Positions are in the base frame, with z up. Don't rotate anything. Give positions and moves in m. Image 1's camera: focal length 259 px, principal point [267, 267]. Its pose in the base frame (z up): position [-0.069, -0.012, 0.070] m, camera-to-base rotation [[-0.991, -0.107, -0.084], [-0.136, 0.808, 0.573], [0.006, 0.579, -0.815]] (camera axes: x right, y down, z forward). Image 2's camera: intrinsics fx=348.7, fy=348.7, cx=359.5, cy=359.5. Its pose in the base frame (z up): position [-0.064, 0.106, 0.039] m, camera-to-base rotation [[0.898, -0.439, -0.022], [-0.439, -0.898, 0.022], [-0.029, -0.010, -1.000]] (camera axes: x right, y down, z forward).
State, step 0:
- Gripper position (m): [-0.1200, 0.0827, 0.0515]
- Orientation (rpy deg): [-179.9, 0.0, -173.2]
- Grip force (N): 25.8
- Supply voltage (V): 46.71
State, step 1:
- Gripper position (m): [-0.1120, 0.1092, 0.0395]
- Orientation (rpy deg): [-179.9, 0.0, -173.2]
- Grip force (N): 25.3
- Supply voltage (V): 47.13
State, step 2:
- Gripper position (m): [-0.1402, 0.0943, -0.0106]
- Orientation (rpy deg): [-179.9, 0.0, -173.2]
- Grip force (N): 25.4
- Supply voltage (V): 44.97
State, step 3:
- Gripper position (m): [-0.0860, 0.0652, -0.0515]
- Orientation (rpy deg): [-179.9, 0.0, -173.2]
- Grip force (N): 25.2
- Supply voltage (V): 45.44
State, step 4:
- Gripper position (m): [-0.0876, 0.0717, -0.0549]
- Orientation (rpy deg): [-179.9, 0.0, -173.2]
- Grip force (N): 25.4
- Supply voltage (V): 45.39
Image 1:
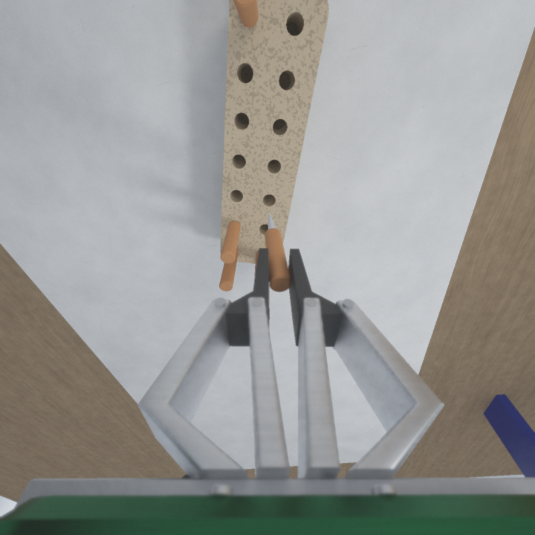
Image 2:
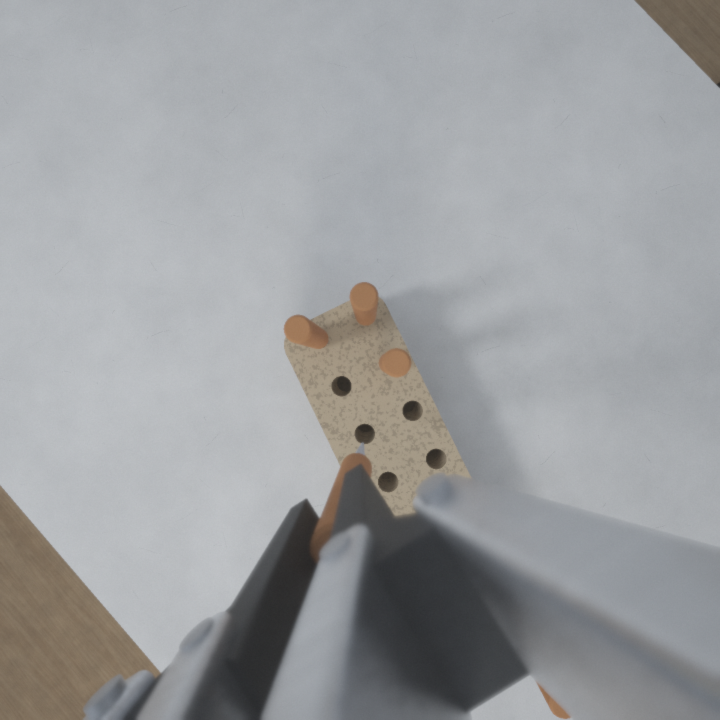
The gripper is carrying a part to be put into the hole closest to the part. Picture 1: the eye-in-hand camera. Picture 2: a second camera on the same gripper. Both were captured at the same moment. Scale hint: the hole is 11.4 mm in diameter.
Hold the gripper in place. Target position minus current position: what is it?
[0.0000, 0.0000, 0.0000]
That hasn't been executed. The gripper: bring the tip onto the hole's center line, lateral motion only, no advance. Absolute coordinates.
[-0.0875, 0.0705, -0.0549]
